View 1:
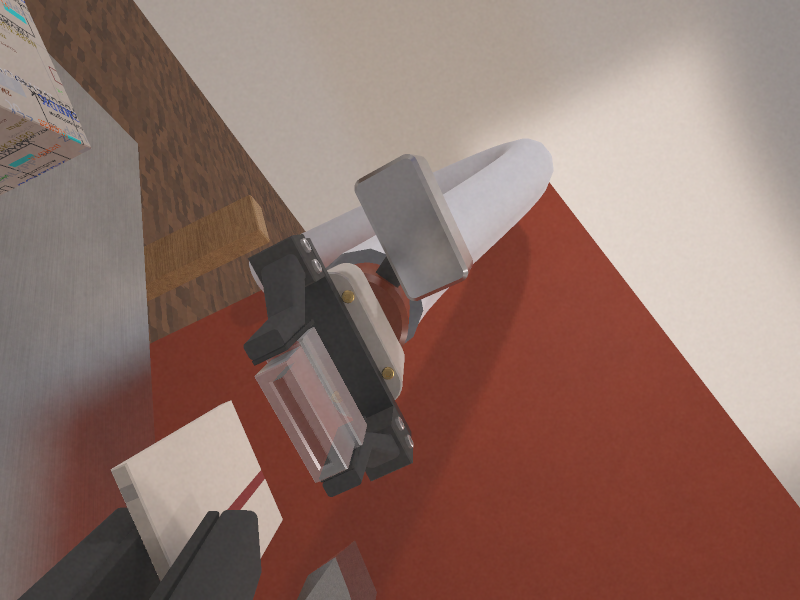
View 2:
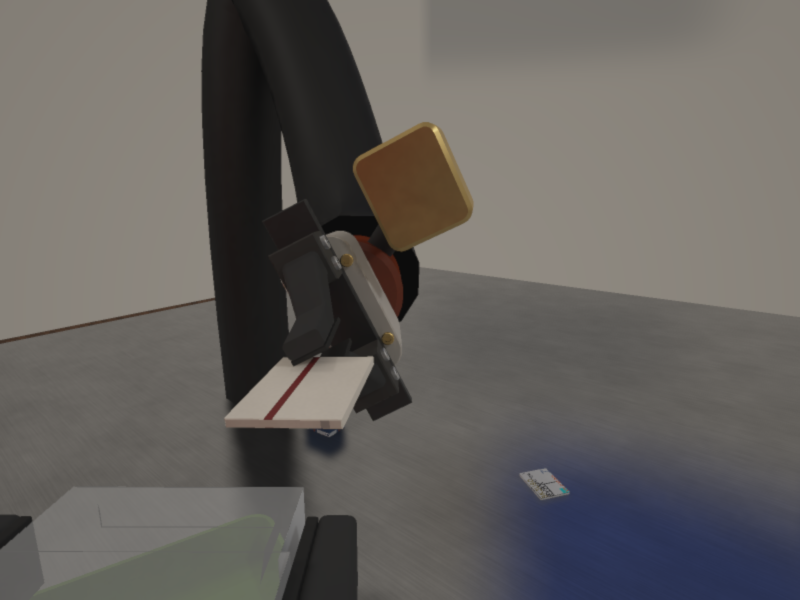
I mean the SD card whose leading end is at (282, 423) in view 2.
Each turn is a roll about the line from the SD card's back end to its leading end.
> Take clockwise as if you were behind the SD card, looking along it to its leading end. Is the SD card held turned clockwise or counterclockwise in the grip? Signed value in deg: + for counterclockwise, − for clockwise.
23

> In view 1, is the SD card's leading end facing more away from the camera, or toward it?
Away

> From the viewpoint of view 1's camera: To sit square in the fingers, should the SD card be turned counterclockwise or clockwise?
Clockwise

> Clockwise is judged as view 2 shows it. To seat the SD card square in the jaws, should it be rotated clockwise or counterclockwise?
Counterclockwise

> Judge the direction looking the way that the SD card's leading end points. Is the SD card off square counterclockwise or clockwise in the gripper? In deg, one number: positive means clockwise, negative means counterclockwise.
-23
